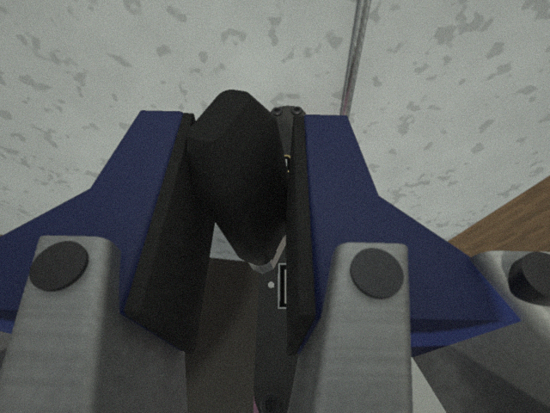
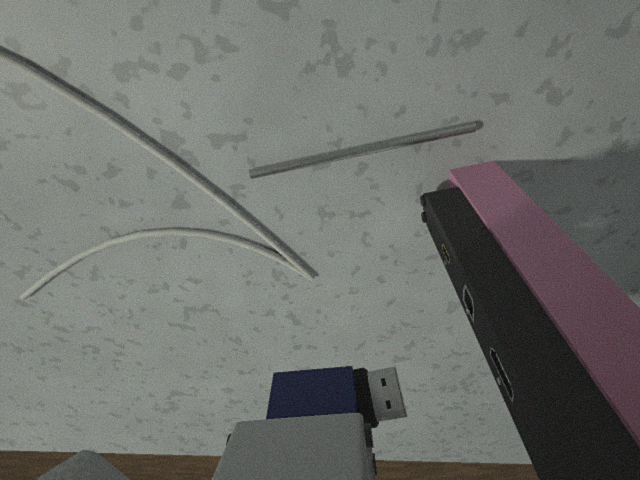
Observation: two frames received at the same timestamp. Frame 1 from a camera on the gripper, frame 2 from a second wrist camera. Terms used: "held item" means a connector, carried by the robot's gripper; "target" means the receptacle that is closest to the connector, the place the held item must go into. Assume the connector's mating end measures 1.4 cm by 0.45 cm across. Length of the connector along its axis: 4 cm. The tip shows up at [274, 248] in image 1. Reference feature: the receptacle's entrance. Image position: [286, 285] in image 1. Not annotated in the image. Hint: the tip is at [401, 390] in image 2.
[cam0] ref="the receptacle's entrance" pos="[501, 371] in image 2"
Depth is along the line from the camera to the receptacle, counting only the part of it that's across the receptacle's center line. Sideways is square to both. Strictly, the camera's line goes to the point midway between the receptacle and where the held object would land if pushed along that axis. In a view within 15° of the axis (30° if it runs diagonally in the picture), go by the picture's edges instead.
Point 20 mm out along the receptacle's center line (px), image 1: [285, 259]
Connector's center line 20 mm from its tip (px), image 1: [255, 201]
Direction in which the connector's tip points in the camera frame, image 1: [0.18, 0.56, 0.81]
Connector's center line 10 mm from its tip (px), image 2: [368, 396]
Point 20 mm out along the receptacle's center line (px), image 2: [430, 380]
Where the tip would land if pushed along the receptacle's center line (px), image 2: [502, 379]
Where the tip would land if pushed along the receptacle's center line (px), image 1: [280, 288]
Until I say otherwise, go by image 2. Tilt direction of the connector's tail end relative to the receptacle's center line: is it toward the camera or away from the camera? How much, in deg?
6 degrees away
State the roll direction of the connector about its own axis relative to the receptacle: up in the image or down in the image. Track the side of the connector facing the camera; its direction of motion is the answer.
Down
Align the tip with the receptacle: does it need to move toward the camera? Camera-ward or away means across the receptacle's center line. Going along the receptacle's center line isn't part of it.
Yes
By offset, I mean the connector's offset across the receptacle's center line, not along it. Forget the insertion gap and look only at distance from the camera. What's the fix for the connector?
Move it toward the camera.
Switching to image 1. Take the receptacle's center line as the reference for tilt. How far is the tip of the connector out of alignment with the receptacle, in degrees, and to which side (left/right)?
7 degrees, right
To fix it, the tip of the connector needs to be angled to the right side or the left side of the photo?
It needs to be angled to the left side.
